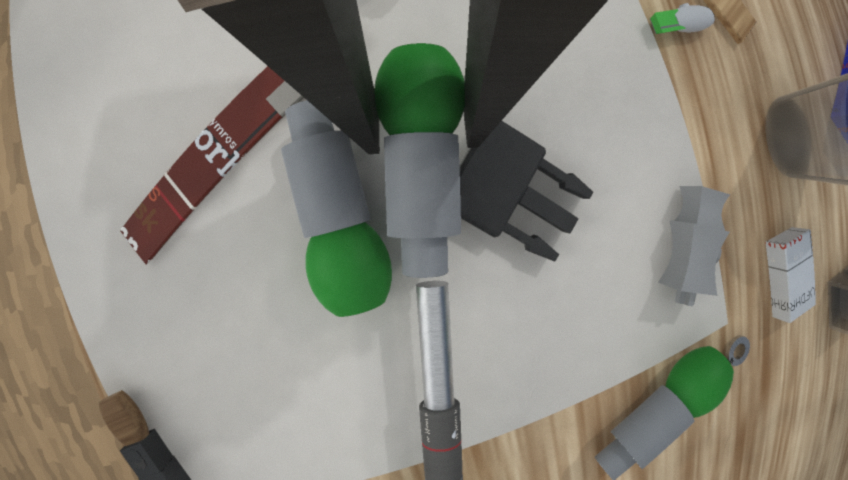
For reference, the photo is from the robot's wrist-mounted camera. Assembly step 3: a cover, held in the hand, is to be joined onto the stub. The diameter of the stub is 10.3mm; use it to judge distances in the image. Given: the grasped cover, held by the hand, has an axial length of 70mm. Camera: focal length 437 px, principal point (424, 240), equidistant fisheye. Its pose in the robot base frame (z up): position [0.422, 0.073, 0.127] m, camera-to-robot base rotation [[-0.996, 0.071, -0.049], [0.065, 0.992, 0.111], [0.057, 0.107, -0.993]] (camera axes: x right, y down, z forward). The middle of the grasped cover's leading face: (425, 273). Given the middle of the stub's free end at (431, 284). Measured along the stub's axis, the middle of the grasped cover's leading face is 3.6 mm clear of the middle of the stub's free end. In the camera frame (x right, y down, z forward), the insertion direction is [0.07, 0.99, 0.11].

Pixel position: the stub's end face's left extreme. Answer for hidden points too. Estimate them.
(415, 285)
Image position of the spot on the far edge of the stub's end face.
(431, 280)
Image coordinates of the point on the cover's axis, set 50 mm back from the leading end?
(420, 112)
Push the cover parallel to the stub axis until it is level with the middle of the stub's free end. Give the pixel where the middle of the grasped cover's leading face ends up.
(426, 284)
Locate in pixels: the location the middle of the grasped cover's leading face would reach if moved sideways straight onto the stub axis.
(431, 272)
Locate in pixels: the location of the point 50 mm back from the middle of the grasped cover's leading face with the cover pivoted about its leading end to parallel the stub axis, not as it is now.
(414, 113)
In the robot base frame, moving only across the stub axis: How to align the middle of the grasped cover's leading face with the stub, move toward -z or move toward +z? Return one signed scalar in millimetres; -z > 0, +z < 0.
0
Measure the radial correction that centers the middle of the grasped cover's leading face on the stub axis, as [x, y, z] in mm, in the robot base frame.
[-1.9, 0.0, 0.2]
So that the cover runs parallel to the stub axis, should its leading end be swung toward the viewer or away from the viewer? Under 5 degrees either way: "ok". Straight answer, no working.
ok
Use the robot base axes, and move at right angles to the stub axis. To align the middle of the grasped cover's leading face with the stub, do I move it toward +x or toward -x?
-x
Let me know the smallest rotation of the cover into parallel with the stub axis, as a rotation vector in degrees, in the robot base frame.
[1, 0, 2]
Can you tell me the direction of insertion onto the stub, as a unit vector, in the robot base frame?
[0.00, 1.00, 0.00]
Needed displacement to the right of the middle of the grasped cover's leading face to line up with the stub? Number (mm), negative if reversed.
+2
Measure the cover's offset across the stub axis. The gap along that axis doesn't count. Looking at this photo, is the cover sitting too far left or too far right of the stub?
It's sitting too far left.
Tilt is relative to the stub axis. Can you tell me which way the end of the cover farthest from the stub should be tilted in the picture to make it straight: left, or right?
Left
